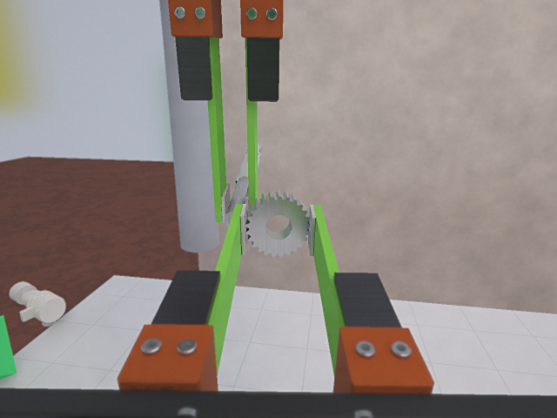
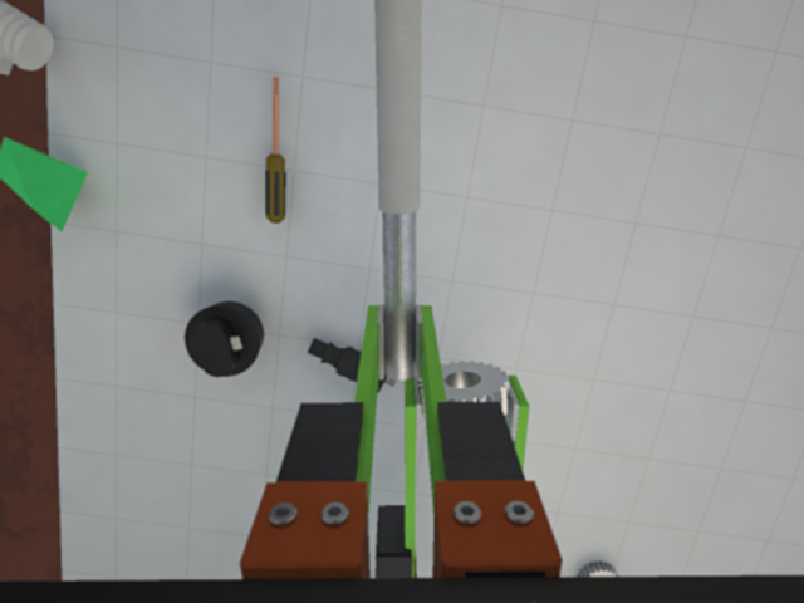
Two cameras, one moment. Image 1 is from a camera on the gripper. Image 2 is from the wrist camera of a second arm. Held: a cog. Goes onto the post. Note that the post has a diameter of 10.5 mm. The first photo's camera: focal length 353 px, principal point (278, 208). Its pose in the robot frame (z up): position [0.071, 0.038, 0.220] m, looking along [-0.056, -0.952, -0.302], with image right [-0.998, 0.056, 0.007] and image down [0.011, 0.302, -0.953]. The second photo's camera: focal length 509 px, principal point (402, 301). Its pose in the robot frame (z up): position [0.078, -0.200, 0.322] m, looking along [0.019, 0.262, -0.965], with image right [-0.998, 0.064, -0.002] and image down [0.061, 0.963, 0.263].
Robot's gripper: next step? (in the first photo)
Swing the cog's rear end 4.8 deg left and 4.5 deg farther from the camera, pivoting on its leading end. Move the cog 21 mm left and 5 mm farther from the camera. Then slide it straight on.
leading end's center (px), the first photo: (276, 220)
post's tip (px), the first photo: (234, 220)
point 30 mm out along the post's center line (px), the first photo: (226, 250)
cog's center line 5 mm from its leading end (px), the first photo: (277, 223)
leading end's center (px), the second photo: (462, 379)
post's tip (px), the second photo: (400, 372)
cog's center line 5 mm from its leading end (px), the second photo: (463, 392)
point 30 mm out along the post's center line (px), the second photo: (400, 445)
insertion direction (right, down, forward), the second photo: [0.00, -0.93, -0.36]
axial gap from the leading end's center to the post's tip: 2 mm
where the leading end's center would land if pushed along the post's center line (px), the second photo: (462, 374)
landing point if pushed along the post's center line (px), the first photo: (276, 218)
